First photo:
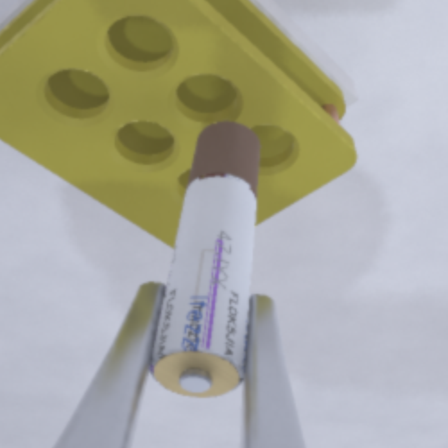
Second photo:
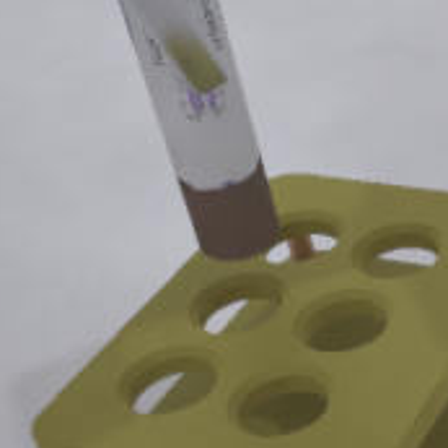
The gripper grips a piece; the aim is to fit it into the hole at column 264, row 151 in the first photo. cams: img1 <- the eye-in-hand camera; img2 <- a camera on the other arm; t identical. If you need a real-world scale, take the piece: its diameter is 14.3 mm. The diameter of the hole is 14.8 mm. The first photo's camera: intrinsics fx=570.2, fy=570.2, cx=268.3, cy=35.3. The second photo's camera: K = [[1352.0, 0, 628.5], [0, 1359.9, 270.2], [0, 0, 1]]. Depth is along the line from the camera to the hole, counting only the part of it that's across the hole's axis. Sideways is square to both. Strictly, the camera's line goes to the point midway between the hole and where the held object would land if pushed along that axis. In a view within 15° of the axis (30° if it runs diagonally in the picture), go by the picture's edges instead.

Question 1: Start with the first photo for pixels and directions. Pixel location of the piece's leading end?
(228, 144)

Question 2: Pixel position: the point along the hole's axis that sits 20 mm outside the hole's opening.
(267, 216)

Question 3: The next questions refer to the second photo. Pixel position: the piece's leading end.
(240, 236)

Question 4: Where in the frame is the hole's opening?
(297, 235)

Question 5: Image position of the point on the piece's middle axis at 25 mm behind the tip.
(204, 118)

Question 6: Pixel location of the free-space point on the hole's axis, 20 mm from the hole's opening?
(273, 143)

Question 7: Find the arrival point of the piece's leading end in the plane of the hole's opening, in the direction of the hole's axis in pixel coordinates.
(252, 278)

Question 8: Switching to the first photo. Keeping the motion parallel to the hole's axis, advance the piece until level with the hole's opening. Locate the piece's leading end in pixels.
(229, 116)

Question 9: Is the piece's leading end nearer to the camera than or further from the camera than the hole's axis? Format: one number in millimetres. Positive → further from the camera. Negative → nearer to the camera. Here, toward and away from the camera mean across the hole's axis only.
-12

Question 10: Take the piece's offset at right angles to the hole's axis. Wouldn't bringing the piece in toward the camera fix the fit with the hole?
No

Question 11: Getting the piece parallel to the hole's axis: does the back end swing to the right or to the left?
right

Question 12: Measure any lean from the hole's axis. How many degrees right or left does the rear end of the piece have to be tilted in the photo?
4° right.

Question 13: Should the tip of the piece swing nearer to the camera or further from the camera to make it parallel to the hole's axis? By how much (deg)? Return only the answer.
nearer, 1°

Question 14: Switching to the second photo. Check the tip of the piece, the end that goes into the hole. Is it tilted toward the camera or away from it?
Away from it
